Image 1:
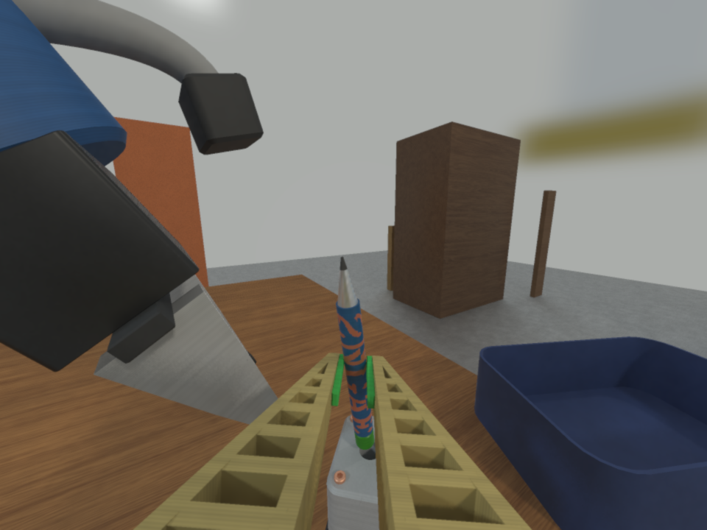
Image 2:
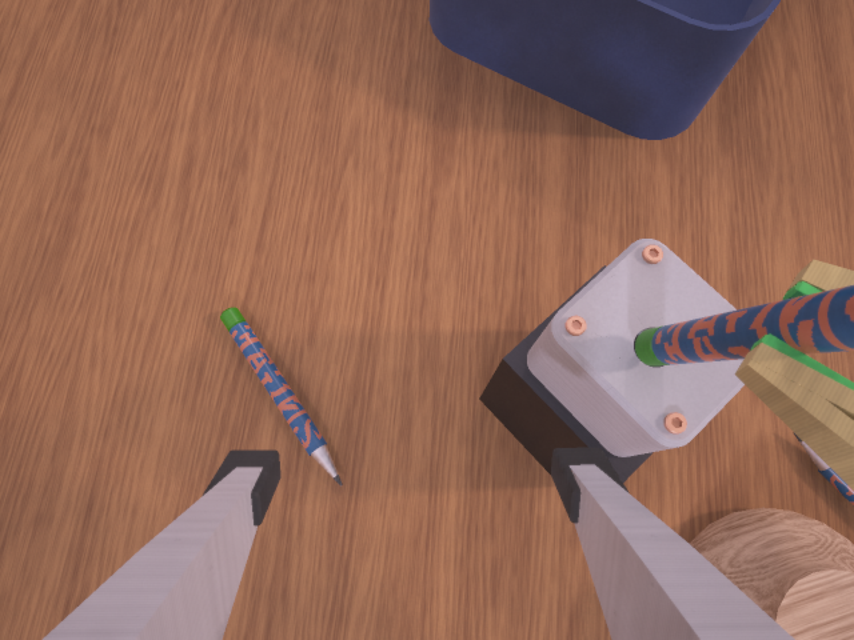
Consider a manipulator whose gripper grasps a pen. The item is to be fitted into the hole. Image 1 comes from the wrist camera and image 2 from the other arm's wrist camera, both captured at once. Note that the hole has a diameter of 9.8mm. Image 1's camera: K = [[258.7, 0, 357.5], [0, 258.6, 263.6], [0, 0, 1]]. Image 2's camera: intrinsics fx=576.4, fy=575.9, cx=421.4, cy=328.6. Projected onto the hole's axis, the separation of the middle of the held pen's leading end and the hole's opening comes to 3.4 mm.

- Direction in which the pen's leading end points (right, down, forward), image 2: [-0.08, 0.10, 0.99]
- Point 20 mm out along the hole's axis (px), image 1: [370, 412]
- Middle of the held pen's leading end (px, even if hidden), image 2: [651, 347]
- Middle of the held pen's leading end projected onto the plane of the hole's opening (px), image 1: [365, 447]
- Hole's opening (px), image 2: [654, 347]
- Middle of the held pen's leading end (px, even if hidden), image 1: [365, 441]
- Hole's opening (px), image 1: [369, 450]
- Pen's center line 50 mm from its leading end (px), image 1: [354, 354]
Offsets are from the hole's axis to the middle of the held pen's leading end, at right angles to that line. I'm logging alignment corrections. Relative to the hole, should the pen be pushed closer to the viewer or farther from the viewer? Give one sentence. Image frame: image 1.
It should be pushed closer to the viewer.
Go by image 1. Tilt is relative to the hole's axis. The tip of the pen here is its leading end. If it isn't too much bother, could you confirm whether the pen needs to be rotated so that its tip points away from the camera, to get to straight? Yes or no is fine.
No
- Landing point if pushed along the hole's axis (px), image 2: [645, 351]
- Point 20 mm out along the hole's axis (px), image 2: [692, 323]
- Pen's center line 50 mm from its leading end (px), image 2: [815, 323]
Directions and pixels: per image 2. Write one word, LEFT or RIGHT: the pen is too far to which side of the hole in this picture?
LEFT
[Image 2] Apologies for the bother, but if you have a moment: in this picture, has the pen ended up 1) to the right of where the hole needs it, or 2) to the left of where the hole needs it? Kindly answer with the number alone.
2
